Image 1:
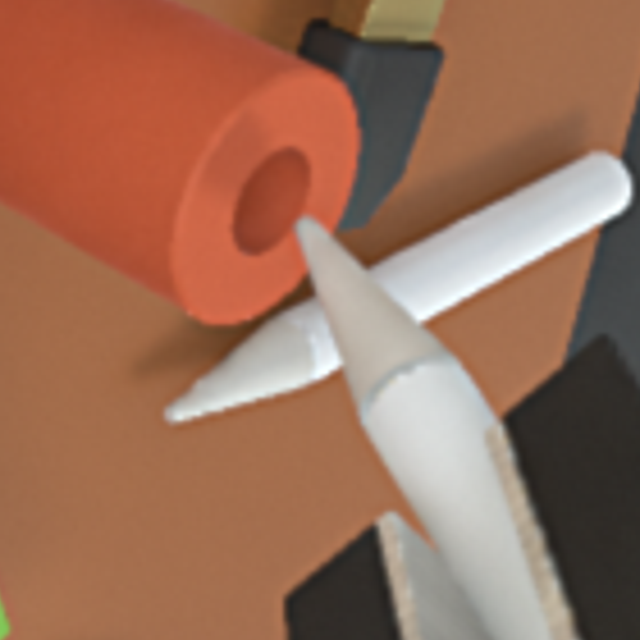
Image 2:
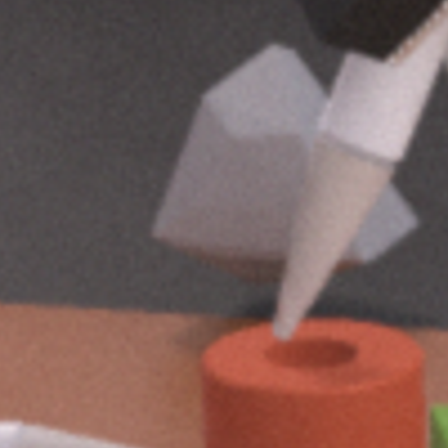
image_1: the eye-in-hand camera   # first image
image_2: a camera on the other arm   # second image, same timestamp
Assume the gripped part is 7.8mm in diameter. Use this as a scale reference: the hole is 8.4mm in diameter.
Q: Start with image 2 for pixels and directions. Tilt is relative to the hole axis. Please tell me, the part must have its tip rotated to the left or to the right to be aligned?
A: To the right.
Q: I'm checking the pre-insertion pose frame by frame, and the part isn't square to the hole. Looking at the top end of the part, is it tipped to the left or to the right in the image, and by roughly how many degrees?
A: To the right, about 24°
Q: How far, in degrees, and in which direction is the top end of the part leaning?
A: 24° to the right
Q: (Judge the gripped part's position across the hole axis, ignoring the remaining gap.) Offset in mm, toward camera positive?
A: -3.6 mm
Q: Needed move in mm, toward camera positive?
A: 3.6 mm
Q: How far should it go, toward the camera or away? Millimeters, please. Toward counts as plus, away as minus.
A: +3.6 mm
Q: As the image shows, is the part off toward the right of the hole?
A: No
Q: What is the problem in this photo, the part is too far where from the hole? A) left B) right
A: A
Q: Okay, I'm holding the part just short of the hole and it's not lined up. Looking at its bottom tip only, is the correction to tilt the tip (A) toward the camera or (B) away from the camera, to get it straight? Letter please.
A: B
